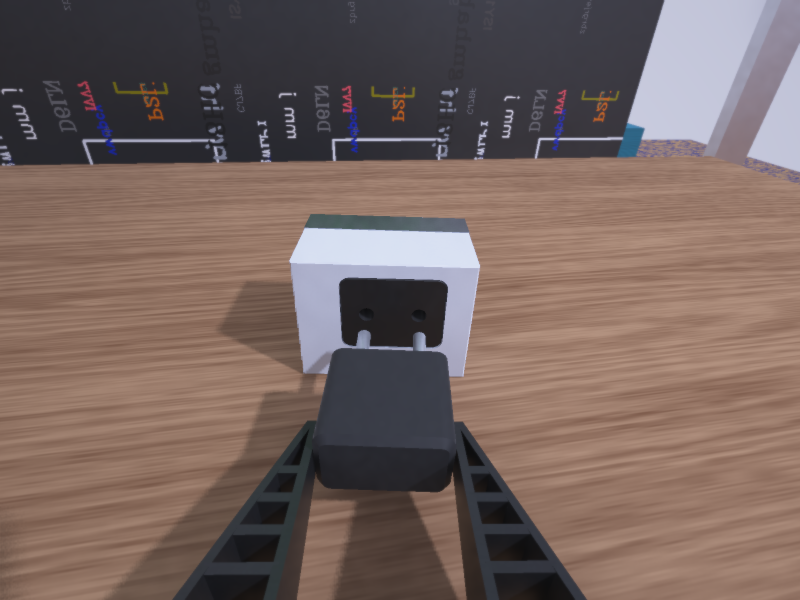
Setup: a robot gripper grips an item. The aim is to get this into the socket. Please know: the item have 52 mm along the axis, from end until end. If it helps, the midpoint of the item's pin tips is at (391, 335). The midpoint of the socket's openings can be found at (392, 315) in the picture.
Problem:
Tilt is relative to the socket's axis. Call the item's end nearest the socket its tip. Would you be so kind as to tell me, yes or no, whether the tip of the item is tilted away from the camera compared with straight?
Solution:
No

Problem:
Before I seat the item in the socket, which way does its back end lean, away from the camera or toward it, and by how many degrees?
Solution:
Away from the camera, by 2.1 degrees.

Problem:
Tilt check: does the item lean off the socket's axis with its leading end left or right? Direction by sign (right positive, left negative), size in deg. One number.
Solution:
1.3

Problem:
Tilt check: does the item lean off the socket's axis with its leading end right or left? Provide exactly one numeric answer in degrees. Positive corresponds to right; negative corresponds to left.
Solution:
1.3

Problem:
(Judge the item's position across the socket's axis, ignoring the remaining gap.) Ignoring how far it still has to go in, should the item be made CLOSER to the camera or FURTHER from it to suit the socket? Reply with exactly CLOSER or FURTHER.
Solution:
CLOSER
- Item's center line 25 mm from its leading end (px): (388, 389)
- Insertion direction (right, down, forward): [-0.01, -0.54, 0.84]
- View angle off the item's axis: 40.0°
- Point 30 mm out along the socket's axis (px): (391, 372)
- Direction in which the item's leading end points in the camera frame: [0.02, -0.57, 0.82]
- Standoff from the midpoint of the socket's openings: 8.9 mm
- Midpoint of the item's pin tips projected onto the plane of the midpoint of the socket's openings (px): (392, 320)
